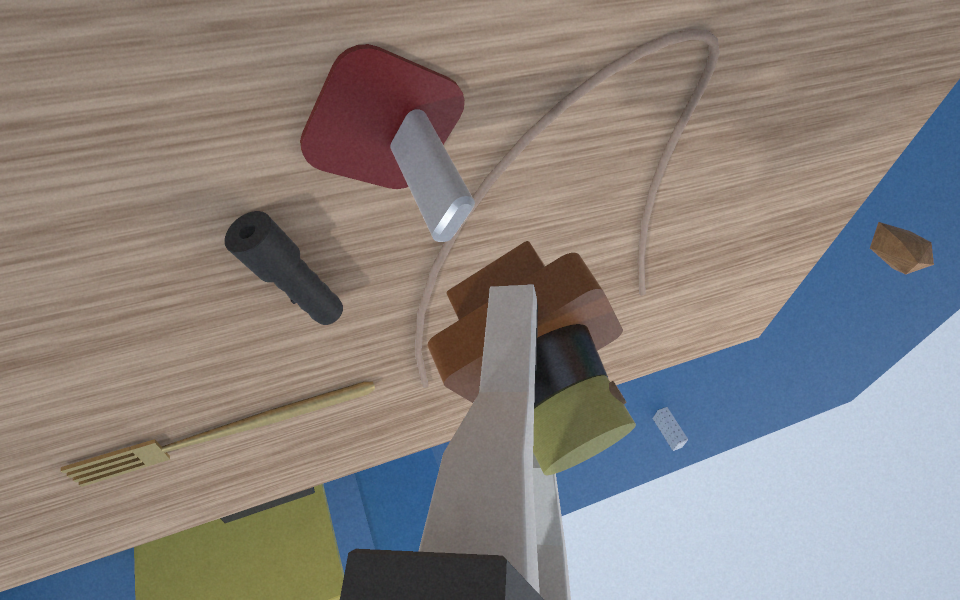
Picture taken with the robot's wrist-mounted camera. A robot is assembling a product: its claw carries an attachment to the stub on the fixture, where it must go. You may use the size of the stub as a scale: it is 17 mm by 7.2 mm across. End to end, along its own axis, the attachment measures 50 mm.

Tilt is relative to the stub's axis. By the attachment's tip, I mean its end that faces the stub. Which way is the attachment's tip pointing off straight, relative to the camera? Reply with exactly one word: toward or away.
toward

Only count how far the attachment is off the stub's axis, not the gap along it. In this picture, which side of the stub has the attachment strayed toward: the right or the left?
It has strayed toward the right.

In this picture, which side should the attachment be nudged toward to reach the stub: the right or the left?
It should be nudged toward the left.

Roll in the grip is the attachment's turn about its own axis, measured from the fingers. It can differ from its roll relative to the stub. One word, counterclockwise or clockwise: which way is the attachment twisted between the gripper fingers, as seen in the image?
counterclockwise

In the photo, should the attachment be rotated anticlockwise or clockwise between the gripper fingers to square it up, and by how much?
It should be rotated 13° clockwise between the fingers.

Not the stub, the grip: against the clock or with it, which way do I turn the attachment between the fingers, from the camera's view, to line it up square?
with

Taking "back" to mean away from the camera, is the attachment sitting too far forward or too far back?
too far back

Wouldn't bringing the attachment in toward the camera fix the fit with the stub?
Yes

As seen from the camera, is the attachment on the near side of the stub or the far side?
far

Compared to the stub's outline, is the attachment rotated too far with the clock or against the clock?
with
